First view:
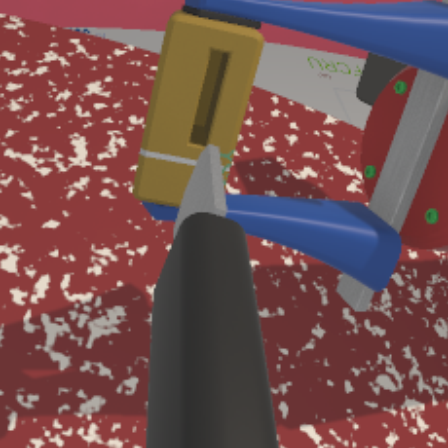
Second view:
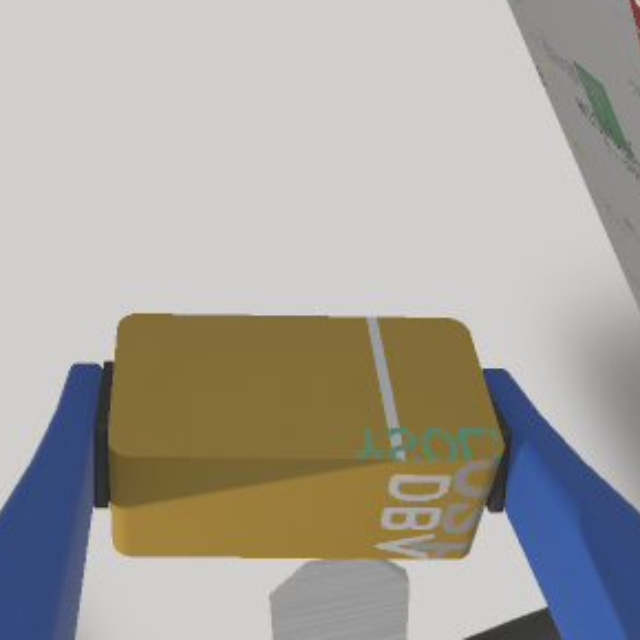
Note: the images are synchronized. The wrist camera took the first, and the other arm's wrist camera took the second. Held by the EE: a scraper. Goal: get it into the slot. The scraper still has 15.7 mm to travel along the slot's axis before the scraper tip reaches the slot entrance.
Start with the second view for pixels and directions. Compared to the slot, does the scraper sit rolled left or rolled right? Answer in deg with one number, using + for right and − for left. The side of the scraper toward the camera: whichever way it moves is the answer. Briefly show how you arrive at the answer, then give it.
Across its tip, its midline runs from [307, 565] to [370, 553]
Matched to the slot, that would run from [306, 560] to [371, 557]
So it's rolled about 8° right
So: 8

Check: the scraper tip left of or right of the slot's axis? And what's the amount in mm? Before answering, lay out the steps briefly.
Tip at [339, 559], slot at [248, 500]
Gap along the axis ≈ 15.7 mm
Pushed straight in, it lands at [350, 499]
Its miss has a component of 101.5 px right
Scale that way ≈ 6.94 px/mm
Offset = 101.5 / 6.94 = 14.6 mm
So: Right, 14.6 mm

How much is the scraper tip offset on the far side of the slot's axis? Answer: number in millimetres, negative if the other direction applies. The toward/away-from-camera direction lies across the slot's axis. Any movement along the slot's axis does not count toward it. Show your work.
Tip at [339, 559], slot at [248, 500]
Gap along the axis ≈ 15.7 mm
Pushed straight in, it lands at [350, 499]
Its miss has a component of 21.6 px away from the camera
Scale that way ≈ 6.15 px/mm
Offset = 21.6 / 6.15 = 3.5 mm
So: 3.5

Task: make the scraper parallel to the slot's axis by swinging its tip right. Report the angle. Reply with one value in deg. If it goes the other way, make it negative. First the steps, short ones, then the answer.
Tip at [339, 559]
20 mm back along its center line: [340, 629]
If it were straight, that would be at [326, 625]
The difference has a component of 14.2 px right
At about 6.13 px/mm, that's 14.2 / 6.13 = 2.3 mm
Its back end leans asin(2.3 / 20) = 7° that way, so its tip points left
So: 7
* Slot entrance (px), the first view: [208, 99]
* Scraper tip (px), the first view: [194, 174]
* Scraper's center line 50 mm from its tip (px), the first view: [199, 307]
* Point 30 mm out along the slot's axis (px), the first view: [212, 128]
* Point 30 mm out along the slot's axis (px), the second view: [238, 608]
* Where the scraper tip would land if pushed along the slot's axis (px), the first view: [194, 155]

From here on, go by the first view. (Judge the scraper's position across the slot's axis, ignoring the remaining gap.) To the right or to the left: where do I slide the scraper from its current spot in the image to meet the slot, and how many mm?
To the right, 3.7 mm
